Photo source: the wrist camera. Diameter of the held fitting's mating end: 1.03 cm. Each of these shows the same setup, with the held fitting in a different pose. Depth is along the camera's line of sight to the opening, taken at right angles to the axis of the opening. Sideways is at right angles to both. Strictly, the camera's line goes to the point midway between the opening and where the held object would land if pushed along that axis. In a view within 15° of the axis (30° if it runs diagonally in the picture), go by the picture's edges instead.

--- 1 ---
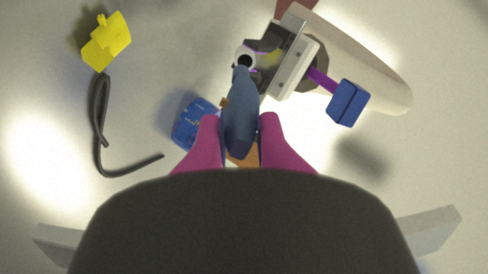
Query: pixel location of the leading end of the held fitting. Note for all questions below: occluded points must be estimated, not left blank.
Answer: (240, 72)

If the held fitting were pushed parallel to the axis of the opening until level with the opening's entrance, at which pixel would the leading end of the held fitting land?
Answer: (240, 60)

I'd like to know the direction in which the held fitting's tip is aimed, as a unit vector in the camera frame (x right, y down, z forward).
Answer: [-0.01, -0.56, 0.83]

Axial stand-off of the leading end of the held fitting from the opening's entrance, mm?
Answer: Hard to tell from this far: probably 22 to 41 mm. A closer look would help.

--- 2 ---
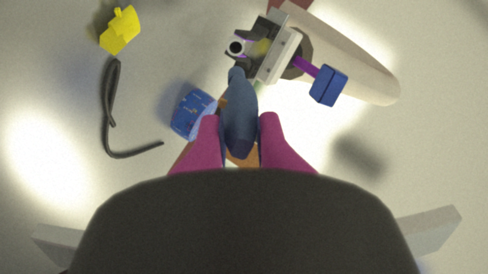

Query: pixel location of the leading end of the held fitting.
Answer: (236, 73)

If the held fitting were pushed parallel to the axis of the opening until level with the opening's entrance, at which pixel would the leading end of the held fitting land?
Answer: (235, 50)

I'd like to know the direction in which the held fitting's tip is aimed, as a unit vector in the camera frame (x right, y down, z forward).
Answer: [-0.05, -0.55, 0.84]

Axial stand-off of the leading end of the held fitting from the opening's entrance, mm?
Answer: Hard to tell when looking along the axis: probably 60 to 83 mm. A side view would help.

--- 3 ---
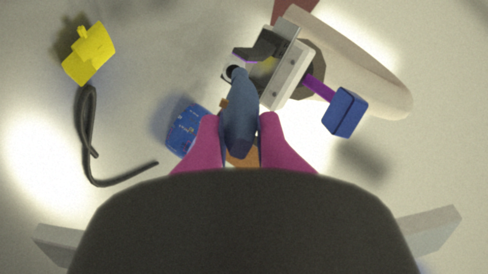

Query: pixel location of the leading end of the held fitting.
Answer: (239, 74)

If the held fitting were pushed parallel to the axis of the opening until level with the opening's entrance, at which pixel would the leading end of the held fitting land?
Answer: (239, 67)

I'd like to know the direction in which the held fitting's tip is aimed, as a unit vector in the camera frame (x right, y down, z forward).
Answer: [-0.02, -0.54, 0.84]

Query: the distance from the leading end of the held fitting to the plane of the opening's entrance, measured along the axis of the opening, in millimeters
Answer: 14.6 mm

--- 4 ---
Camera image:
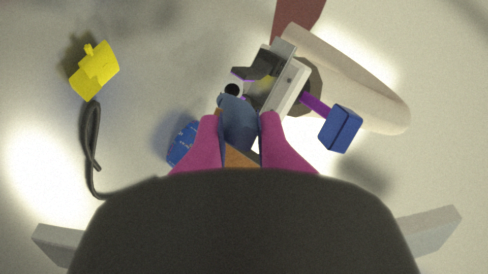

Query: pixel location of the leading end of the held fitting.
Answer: (224, 100)

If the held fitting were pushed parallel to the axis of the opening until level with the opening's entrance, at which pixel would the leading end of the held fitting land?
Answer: (225, 90)

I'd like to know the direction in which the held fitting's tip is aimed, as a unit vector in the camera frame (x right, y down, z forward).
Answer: [-0.17, -0.30, 0.94]

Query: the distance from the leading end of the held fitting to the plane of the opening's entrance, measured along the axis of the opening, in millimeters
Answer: 20.6 mm

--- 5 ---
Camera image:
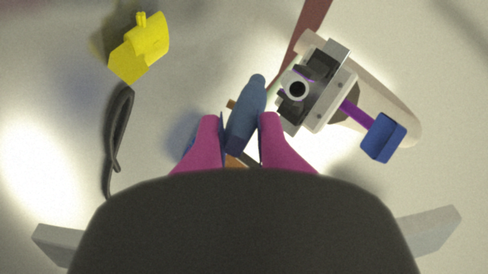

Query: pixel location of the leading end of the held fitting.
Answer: (257, 81)

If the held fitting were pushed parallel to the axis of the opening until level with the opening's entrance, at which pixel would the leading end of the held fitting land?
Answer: (257, 80)

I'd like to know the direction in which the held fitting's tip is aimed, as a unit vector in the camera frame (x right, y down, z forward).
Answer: [0.14, -0.48, 0.87]

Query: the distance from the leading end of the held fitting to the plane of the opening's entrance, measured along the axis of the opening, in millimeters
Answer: 1.0 mm

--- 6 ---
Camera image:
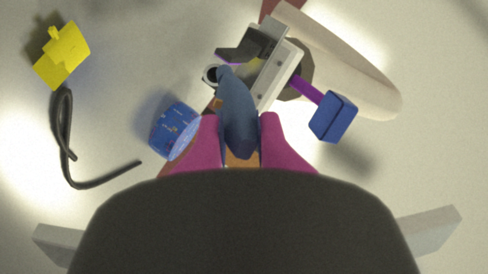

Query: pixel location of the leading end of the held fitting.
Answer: (224, 71)

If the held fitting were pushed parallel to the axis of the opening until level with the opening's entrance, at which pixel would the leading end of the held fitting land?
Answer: (224, 70)

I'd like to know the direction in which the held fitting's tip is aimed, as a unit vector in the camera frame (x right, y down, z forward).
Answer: [-0.16, -0.56, 0.81]

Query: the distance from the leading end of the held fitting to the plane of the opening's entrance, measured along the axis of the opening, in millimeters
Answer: 3.1 mm
